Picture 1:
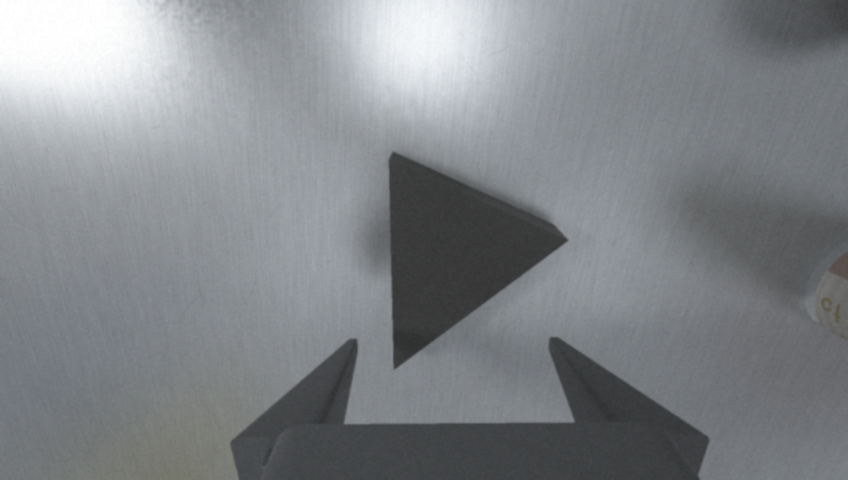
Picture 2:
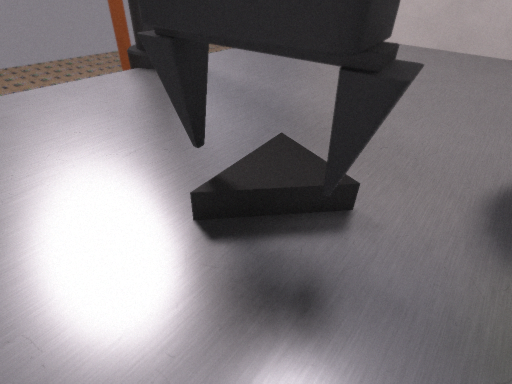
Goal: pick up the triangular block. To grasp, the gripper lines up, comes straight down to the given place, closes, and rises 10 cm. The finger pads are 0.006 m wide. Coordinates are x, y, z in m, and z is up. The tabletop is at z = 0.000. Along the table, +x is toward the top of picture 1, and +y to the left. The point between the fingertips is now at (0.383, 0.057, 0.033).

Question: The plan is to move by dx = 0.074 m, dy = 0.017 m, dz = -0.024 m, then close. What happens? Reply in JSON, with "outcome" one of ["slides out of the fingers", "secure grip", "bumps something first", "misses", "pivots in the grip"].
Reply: {"outcome": "slides out of the fingers"}

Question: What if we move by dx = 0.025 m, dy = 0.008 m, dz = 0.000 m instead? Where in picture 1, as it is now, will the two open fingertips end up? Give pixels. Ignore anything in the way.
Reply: (331, 289) and (534, 287)

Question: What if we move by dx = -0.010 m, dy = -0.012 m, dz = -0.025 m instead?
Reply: (392, 329) and (556, 328)
